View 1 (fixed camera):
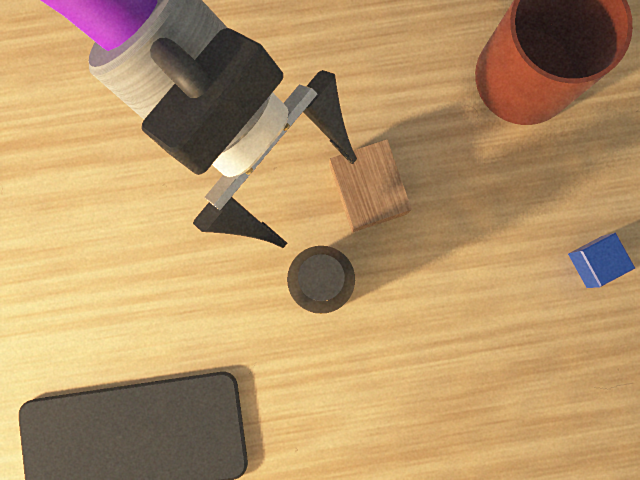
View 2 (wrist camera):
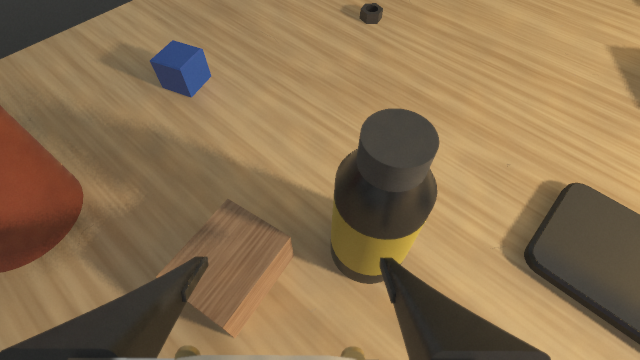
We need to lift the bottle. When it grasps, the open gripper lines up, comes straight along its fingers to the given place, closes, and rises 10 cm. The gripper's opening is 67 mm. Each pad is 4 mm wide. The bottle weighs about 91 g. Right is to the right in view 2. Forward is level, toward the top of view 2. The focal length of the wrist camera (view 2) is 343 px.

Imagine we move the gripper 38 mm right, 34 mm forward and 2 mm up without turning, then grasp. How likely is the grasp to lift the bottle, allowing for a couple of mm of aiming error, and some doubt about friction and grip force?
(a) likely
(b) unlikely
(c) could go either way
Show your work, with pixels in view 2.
Open fingertips: [308, 185] and [459, 186]
Their height above the table: 66 mm
Way in: clear.
The fingers overlap it by 23 mm from their tips.
Width at the pads: 43 mm
Once gripped, the pads press on it head-on.
Weight: about 91 g
Center of mass: [377, 212]
The pads can hold that.
Answer: a
